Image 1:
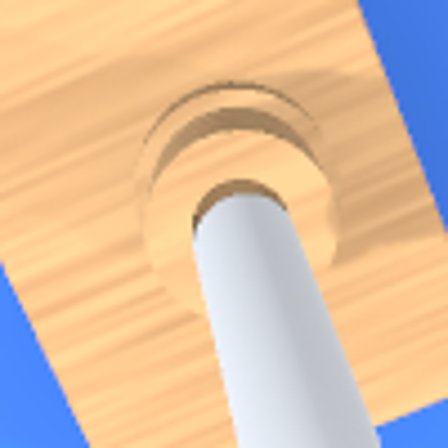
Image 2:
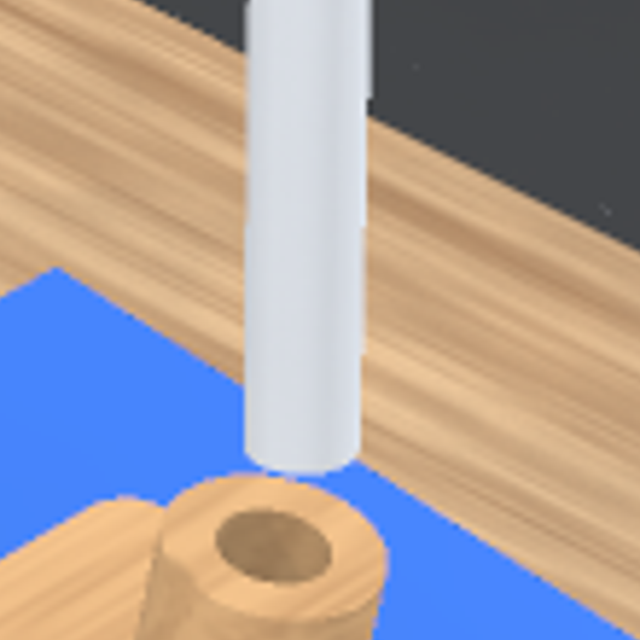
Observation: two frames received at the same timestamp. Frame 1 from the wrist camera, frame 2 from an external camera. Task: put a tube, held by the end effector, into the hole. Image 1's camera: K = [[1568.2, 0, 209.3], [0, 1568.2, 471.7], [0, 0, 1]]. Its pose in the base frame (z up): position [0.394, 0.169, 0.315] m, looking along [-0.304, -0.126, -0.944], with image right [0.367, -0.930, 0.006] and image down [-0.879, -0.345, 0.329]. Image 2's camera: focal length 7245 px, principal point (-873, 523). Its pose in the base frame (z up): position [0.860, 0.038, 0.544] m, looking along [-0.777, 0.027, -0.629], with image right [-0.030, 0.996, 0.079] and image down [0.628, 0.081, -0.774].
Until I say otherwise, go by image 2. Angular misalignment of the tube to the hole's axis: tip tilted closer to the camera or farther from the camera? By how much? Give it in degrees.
5.8° closer

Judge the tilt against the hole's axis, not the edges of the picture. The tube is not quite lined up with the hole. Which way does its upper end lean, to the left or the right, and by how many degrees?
To the left, 10.2°

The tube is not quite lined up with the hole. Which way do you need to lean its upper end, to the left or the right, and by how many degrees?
To the right, 10.2°

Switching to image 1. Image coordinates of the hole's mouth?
(241, 228)

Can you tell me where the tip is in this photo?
(245, 244)

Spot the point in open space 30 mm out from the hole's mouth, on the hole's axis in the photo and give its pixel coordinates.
(250, 293)

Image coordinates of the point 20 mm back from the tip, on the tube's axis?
(272, 331)

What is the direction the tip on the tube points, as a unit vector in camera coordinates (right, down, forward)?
[-0.10, -0.49, 0.86]

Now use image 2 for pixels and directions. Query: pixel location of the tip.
(301, 445)

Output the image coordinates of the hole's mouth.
(273, 546)

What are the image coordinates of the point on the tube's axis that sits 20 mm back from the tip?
(305, 241)

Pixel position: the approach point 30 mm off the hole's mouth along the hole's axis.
(337, 272)

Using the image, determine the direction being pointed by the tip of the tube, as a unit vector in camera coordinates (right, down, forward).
[0.07, 0.86, 0.51]

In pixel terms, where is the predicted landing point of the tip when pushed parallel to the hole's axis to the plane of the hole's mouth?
(276, 551)

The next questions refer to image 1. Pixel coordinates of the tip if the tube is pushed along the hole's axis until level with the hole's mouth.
(242, 221)
